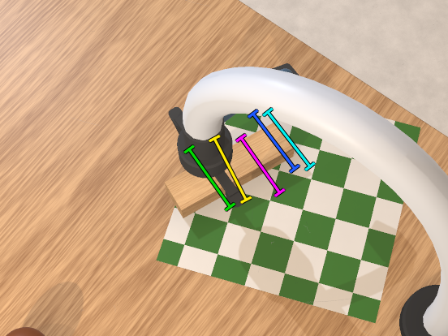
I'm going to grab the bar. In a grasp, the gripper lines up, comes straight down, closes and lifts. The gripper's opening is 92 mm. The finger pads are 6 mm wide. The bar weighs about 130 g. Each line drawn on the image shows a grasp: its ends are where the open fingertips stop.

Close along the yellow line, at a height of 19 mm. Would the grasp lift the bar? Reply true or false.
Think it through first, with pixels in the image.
Open fingertips: (214, 138) and (246, 199)
Way in: clear.
The fingers overlap it by 12 mm from their tips.
Width at the pads: 42 mm
Once gripped, the pads press on it about 5° from head-on.
Weight: about 130 g
Center of mass: (230, 169), 2 mm horizontally from the middle of where it's gripped
The pads can hold that.
Answer: true
